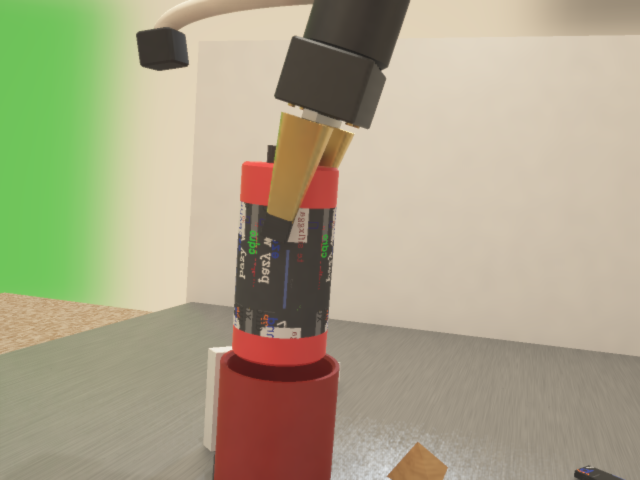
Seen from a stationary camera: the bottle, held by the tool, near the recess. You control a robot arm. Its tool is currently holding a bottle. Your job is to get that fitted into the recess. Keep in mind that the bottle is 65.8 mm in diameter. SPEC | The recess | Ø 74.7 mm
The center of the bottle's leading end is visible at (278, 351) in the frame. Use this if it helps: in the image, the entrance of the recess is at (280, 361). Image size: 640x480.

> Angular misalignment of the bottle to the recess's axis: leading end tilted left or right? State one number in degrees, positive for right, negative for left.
0

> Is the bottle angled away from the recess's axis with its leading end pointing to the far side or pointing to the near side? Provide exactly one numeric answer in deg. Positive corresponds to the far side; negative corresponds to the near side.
0

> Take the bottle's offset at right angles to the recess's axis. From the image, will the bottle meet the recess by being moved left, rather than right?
No

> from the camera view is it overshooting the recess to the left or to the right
to the left

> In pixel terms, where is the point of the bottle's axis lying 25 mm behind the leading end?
(281, 317)

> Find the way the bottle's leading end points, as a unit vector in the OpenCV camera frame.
[-0.07, 0.99, 0.13]

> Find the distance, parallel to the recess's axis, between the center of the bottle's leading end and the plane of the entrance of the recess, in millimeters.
7.2 mm

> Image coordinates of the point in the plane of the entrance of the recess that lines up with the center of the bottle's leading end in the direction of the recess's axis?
(278, 361)

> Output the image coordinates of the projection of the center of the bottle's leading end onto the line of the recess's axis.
(280, 351)

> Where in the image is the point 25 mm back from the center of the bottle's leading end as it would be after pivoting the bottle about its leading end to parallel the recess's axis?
(281, 317)
